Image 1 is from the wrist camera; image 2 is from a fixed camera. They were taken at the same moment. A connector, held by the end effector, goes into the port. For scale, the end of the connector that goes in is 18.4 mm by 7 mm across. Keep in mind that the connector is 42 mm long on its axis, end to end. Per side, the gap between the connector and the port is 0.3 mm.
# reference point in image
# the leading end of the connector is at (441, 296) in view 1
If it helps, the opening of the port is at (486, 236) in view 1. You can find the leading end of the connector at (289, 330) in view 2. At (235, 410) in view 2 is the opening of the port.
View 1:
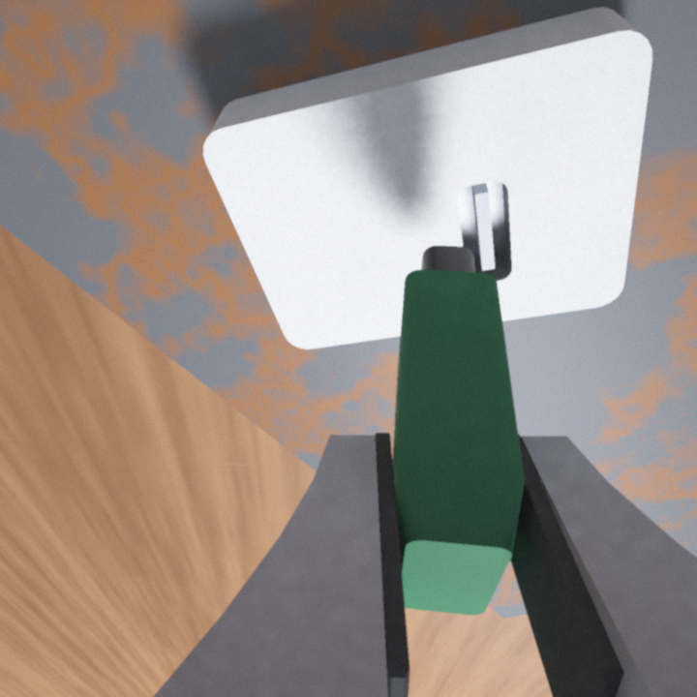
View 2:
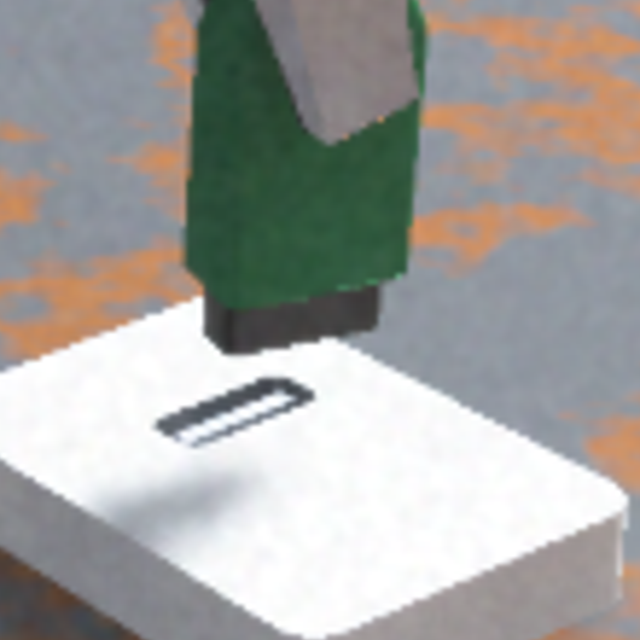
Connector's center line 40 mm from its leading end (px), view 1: (448, 564)
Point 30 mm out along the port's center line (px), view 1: (517, 372)
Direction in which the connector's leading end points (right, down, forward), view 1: [0.10, -0.71, 0.69]
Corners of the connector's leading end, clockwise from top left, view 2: (194, 330), (351, 298), (385, 329), (227, 362)
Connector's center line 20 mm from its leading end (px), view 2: (302, 163)
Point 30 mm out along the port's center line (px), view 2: (238, 162)
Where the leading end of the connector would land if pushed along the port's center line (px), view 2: (287, 438)
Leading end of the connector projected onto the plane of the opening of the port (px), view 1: (436, 245)

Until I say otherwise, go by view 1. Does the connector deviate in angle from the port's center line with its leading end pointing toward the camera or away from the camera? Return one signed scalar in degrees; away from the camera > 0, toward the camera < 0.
0

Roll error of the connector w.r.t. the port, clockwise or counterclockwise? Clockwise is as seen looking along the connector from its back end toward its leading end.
Clockwise

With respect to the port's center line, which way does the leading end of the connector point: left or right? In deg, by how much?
Right, 3°

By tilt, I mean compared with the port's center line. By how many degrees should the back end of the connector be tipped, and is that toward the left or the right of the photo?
3°, toward the right.

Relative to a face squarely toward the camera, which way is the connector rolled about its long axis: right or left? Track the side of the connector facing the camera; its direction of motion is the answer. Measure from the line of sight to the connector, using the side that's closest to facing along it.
Right
